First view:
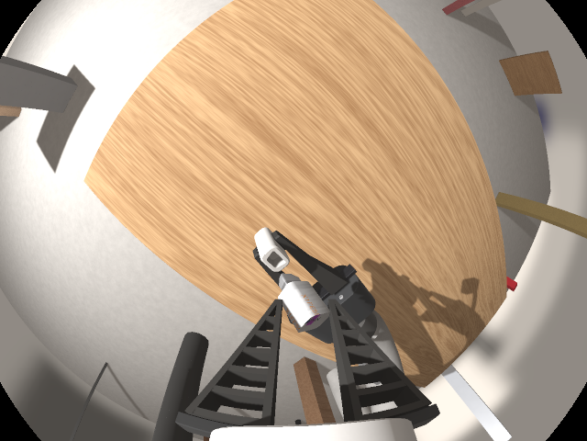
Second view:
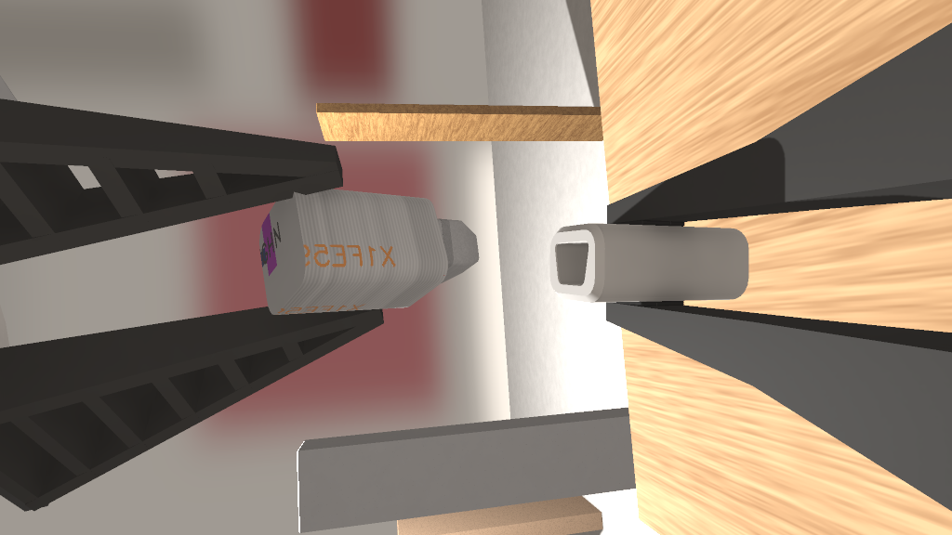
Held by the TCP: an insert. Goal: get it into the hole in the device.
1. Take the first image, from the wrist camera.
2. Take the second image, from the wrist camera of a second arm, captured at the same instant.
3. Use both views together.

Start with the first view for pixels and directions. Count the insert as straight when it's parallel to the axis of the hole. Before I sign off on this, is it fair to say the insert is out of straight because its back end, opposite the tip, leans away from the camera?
Yes

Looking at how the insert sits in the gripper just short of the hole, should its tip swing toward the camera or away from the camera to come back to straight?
Its tip should swing 19° away from the camera.

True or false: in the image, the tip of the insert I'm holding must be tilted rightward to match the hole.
True

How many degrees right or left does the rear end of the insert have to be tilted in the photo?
7° left.

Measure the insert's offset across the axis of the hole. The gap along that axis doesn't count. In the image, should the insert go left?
Yes

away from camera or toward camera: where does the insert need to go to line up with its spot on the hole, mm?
away from camera, 1 mm

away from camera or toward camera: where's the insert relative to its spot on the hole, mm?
toward camera, 1 mm

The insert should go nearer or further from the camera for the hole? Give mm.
Further, 1 mm.

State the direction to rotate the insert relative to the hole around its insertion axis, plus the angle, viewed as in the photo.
clockwise, 25°
